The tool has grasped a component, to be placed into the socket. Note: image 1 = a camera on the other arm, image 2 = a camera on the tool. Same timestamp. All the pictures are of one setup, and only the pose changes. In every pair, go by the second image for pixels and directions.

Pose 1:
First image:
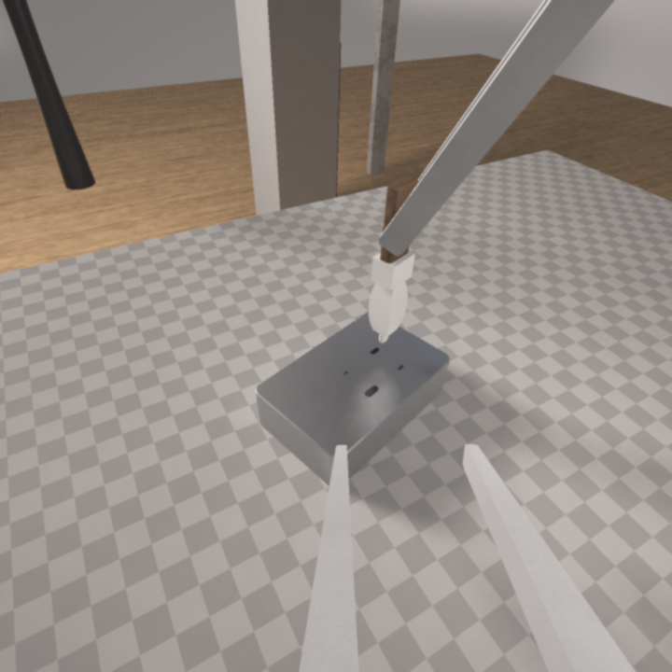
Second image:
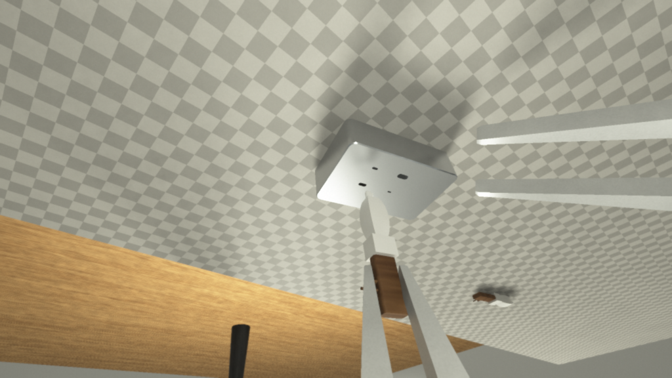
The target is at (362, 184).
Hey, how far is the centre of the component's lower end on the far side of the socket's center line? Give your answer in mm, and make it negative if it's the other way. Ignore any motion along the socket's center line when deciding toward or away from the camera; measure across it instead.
-3
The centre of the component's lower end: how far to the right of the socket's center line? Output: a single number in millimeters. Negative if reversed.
2
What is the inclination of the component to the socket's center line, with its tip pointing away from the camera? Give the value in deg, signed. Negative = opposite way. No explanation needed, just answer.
0
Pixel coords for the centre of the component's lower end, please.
(368, 191)
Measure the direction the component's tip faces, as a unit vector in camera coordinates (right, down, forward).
[-0.09, -0.75, 0.66]
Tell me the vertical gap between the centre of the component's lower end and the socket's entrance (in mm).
8 mm

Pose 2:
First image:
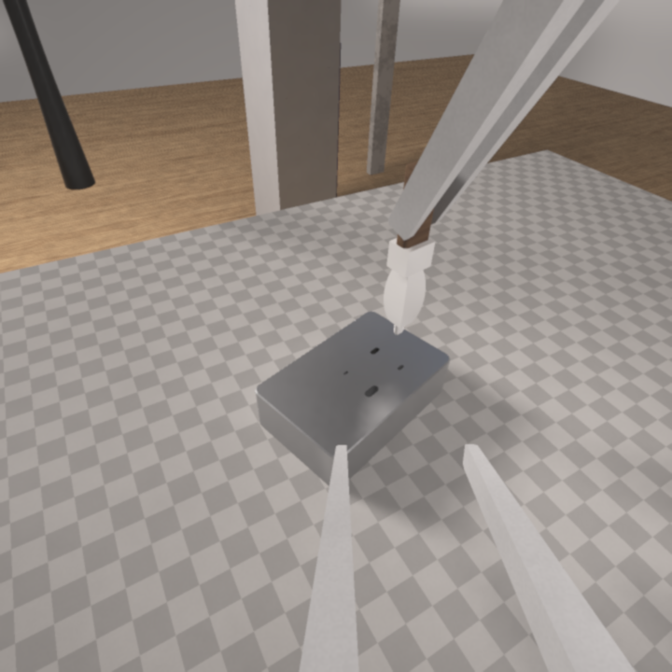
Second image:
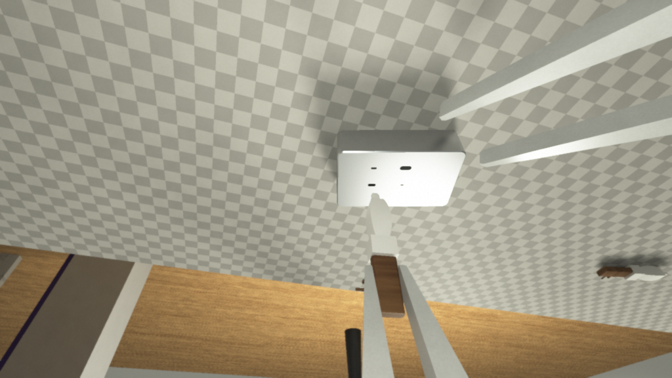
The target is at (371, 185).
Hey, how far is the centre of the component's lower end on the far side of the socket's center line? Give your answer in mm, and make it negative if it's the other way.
-9
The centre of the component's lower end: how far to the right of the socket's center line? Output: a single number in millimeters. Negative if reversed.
1
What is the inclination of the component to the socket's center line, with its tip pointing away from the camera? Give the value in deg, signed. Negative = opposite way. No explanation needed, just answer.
0
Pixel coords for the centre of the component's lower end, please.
(375, 193)
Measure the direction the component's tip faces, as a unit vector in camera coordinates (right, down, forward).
[-0.01, -0.73, 0.69]
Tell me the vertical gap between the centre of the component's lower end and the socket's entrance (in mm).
16 mm

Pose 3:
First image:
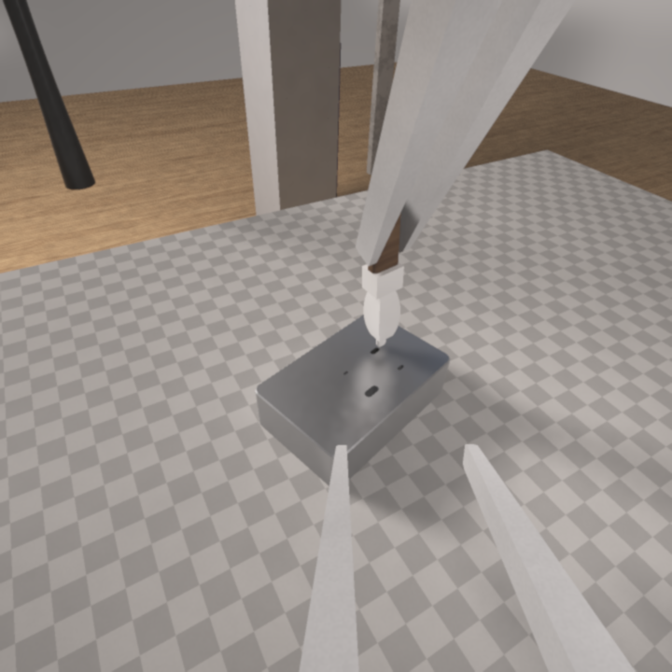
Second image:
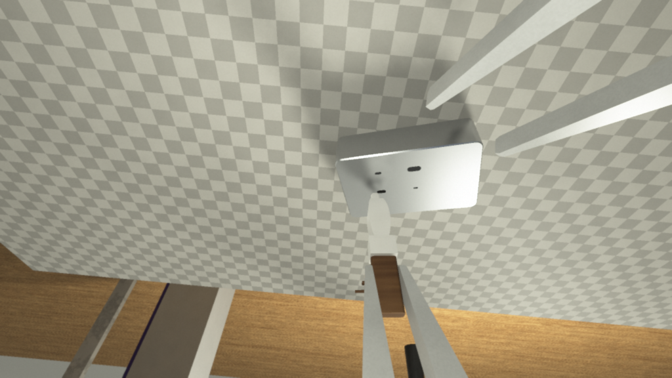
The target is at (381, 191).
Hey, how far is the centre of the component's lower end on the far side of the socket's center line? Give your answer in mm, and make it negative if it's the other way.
0
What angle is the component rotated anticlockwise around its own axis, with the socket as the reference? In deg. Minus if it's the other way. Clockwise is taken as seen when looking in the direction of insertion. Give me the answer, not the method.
-13
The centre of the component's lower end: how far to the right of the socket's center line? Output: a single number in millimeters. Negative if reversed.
-3
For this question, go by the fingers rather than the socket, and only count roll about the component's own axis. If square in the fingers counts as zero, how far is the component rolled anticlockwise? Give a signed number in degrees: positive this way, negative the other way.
0
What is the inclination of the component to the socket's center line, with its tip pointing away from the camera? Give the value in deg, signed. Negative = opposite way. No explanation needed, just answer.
-2
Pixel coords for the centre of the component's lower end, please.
(374, 193)
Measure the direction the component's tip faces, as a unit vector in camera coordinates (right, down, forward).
[-0.01, -0.72, 0.69]
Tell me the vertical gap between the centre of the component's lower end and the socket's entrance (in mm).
1 mm

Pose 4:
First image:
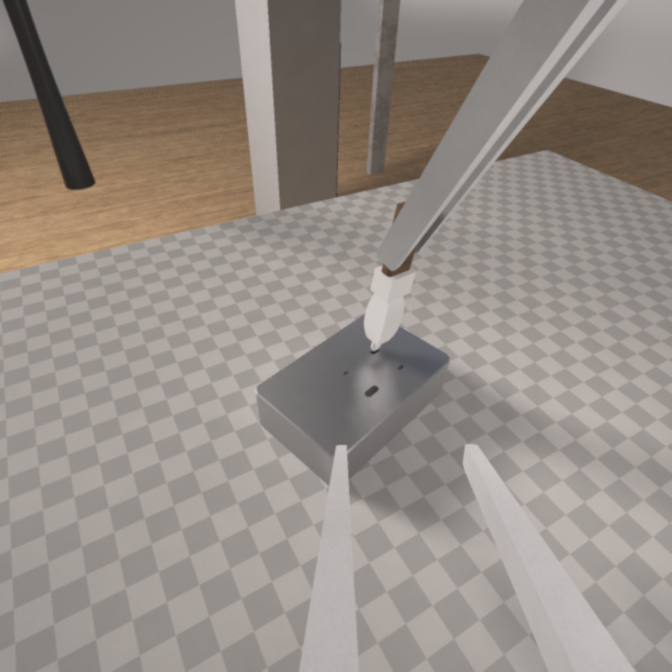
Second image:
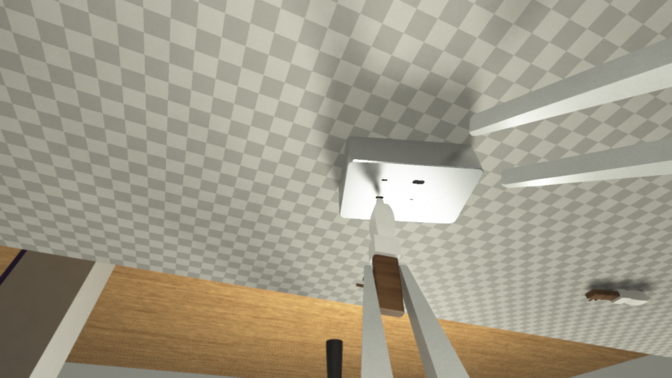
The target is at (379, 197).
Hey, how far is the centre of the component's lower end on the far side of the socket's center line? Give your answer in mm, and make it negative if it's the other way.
0
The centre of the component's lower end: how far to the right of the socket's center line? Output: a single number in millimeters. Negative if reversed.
0
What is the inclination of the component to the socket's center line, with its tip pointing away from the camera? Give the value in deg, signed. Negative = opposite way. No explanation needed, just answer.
6
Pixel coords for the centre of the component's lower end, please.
(379, 199)
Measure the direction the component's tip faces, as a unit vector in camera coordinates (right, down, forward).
[0.04, -0.66, 0.75]
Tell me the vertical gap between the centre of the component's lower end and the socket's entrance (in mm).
1 mm

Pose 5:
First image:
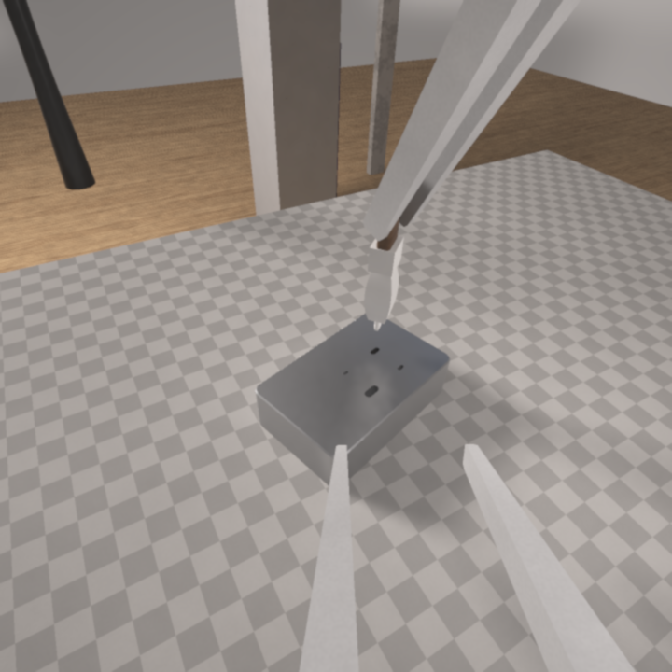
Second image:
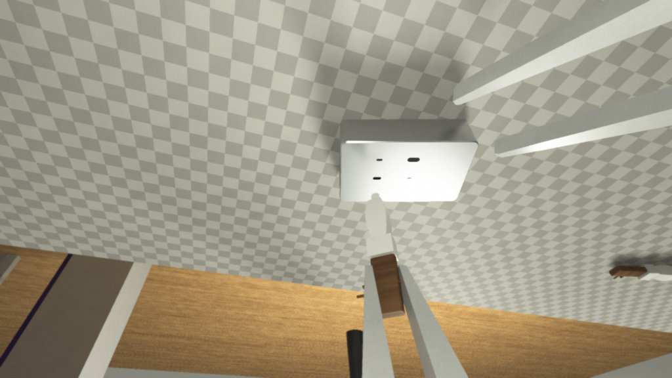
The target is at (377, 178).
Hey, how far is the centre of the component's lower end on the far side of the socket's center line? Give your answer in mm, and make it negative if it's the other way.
1
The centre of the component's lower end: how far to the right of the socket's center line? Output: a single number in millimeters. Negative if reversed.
-2
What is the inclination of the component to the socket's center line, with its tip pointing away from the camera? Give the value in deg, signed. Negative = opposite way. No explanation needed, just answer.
0
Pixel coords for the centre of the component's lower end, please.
(375, 193)
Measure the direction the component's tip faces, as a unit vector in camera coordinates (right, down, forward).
[-0.01, -0.72, 0.69]
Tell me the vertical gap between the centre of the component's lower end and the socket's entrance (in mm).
10 mm
